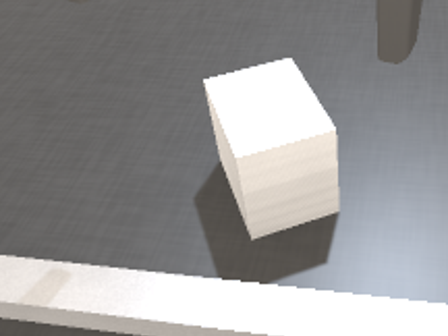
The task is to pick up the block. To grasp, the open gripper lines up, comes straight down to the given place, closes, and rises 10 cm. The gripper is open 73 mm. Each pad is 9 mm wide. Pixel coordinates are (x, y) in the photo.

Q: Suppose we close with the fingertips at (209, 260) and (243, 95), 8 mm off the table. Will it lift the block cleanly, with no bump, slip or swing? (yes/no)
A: no
